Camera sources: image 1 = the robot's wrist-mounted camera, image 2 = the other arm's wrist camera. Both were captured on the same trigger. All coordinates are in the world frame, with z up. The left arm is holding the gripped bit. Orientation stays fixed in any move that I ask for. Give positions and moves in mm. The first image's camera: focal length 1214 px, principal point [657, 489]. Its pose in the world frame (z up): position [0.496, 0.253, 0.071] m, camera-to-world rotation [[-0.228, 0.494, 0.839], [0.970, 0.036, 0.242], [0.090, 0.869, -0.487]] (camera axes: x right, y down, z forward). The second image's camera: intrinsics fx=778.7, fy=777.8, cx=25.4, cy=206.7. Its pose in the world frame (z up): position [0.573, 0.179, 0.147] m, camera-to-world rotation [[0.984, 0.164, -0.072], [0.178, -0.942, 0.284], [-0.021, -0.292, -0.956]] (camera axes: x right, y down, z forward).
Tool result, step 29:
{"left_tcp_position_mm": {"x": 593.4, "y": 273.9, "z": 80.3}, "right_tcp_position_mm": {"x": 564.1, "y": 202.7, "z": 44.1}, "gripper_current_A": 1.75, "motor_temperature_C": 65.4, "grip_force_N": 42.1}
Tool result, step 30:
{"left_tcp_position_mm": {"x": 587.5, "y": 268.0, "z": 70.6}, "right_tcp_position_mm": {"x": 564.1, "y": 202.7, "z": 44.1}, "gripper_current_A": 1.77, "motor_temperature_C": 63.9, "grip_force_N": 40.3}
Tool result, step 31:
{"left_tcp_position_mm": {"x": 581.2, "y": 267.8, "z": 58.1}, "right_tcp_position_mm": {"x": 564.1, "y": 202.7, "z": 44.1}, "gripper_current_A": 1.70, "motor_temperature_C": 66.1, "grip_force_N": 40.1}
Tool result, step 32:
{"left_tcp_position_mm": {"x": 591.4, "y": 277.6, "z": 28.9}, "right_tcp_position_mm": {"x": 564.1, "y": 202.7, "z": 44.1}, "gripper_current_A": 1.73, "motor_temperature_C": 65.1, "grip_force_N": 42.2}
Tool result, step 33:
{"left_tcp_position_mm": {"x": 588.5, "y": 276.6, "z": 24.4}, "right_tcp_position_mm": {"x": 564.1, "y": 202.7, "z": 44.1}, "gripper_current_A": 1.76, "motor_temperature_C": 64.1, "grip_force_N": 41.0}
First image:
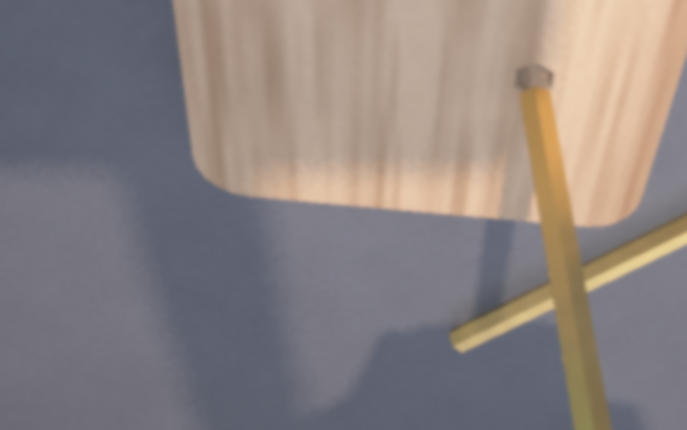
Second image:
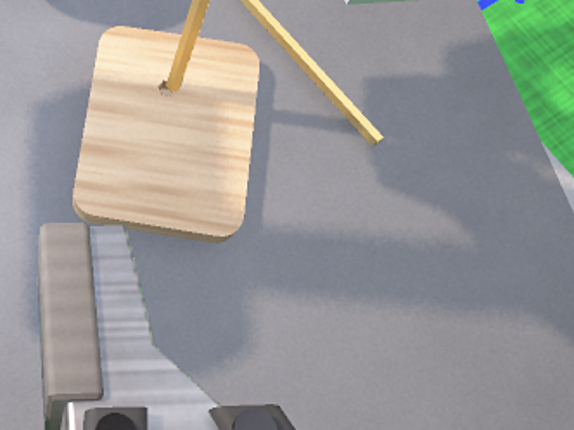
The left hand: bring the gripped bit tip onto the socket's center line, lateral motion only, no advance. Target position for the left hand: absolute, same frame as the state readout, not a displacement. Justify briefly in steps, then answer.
Now at {"x": 588.5, "y": 276.6, "z": 24.4}
Move by {"x": -1.2, "y": -0.2, "z": 0.0}
x: 588.5 - 1.2 = 587.3
y: 276.6 - 0.2 = 276.4
z: 24.4 + 0.0 = 24.4
So: {"x": 587.3, "y": 276.4, "z": 24.4}

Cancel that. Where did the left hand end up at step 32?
{"x": 591.4, "y": 277.6, "z": 28.9}
